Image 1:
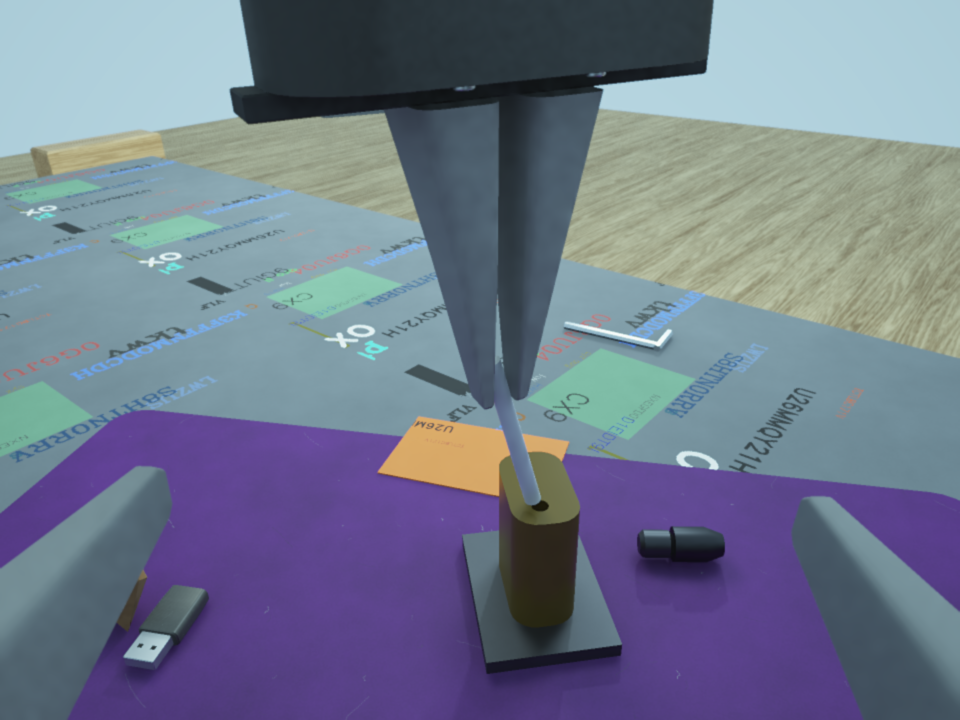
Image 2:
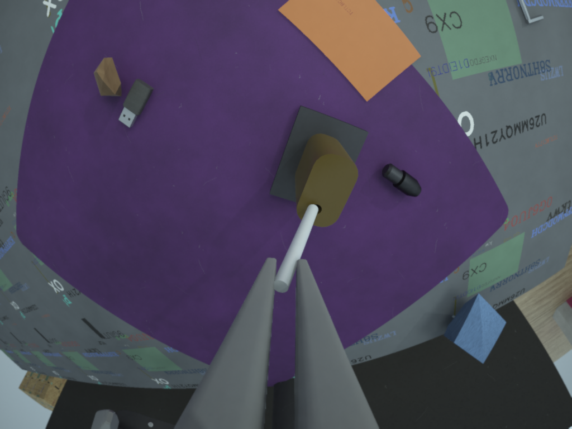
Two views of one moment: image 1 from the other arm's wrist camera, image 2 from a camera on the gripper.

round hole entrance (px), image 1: (540, 505)
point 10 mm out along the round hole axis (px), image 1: (540, 482)

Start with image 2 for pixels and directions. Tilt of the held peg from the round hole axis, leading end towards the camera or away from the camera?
away

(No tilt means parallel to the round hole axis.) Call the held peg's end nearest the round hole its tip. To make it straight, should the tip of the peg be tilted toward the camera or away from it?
The tip should be tilted 4° toward the camera.
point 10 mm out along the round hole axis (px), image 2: (317, 218)

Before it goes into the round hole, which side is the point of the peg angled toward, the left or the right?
It's angled toward the right.

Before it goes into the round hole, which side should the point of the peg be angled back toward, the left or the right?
It should be angled back toward the left.
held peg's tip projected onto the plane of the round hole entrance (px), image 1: (532, 505)

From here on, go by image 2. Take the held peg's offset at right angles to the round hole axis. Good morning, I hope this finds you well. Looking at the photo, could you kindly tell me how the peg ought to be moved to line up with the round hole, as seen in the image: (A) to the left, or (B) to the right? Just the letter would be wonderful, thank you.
B
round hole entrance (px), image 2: (316, 209)

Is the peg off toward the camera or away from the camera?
toward the camera

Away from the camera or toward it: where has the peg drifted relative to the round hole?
Toward it
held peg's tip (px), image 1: (532, 499)
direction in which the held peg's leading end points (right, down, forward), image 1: [0.25, 0.80, 0.55]
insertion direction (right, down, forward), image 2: [0.01, -0.49, 0.87]
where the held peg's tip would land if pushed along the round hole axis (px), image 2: (312, 206)
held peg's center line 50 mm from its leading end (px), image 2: (288, 267)
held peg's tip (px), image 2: (312, 209)
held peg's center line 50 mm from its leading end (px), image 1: (499, 387)

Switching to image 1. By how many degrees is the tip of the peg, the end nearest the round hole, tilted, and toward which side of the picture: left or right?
13° to the right

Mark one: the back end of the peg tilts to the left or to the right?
left
